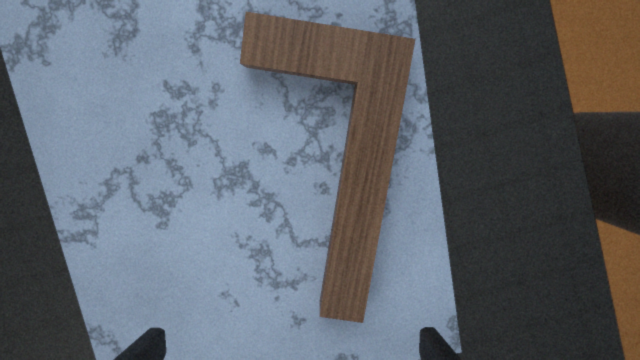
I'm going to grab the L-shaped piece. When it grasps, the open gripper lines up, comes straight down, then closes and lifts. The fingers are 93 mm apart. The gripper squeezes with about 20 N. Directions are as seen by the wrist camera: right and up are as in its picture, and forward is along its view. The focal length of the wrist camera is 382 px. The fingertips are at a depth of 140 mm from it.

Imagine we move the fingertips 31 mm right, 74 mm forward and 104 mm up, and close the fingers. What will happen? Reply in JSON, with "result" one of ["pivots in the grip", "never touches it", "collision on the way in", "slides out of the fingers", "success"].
{"result": "success"}

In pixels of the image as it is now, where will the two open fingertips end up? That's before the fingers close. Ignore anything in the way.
(274, 100) and (440, 100)

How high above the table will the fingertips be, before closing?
5 mm
